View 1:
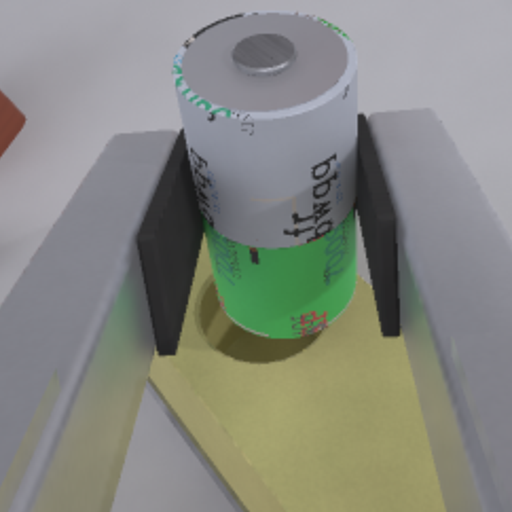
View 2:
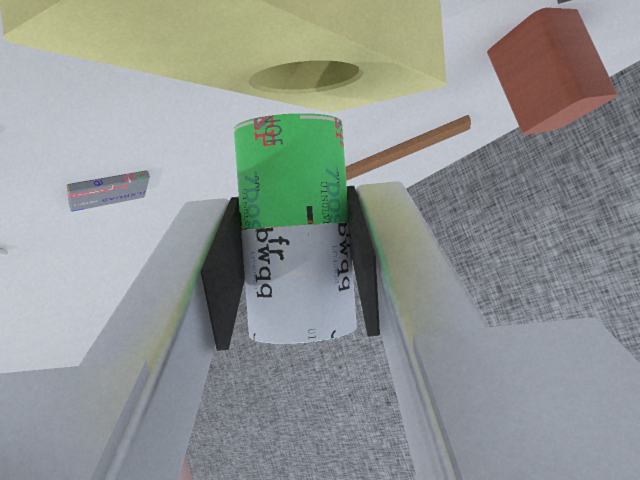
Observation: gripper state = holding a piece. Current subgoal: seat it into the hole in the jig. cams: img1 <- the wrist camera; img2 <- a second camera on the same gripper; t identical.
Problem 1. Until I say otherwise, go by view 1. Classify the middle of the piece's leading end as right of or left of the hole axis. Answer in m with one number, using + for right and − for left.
0.005
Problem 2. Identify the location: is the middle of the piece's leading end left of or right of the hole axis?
right
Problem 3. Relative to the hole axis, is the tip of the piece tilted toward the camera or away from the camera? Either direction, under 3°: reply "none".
none
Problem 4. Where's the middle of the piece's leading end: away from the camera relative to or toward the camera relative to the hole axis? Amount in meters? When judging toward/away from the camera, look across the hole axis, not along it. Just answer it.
0.005 m toward
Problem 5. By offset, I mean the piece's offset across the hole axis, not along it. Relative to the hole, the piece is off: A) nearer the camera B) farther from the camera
A
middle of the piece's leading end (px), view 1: (286, 281)
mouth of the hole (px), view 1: (264, 303)
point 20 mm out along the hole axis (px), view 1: (254, 236)
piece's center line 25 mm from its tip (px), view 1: (277, 185)
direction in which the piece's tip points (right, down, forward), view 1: [0.04, 0.71, 0.71]
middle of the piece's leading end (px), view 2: (288, 125)
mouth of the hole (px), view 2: (306, 78)
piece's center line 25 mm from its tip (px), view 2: (295, 229)
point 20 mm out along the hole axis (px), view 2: (312, 159)
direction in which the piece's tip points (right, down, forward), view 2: [-0.07, -1.00, -0.02]
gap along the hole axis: 0.012 m
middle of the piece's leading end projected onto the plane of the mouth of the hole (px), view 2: (283, 75)
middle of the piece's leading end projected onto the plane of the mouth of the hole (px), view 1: (290, 319)
